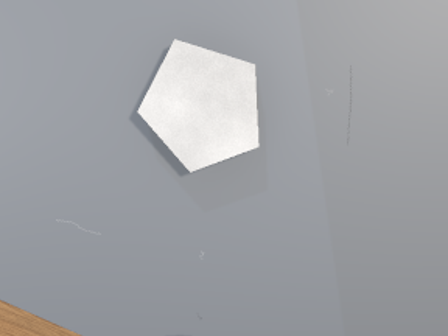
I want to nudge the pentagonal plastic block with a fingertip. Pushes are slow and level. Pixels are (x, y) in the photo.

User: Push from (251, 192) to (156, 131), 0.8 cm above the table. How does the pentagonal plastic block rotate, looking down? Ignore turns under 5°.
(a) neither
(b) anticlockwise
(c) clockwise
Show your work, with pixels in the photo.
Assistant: In the photo, it goes mostly left.
The center of mass is at (205, 108).
The push's line passes below the center of mass.
Pushing left, below the center of mass, turns it clockwise.
Answer: c
